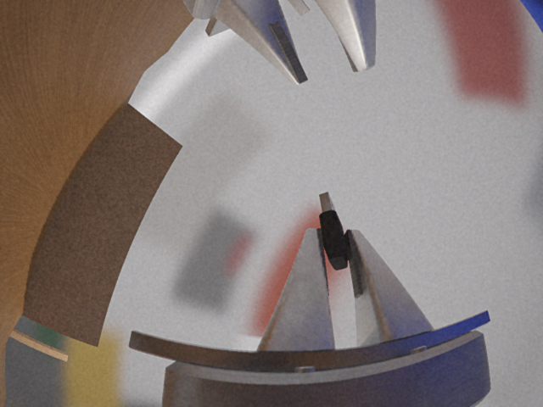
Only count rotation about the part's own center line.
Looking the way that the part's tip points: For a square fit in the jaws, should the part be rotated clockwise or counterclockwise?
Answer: clockwise
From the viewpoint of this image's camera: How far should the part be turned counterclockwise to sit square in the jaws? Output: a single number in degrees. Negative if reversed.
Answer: -31
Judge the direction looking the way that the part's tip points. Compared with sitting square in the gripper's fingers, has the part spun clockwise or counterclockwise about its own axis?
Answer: counterclockwise
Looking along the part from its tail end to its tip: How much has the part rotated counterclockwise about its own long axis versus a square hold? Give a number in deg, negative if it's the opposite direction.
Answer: 31
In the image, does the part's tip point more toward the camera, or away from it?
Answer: away
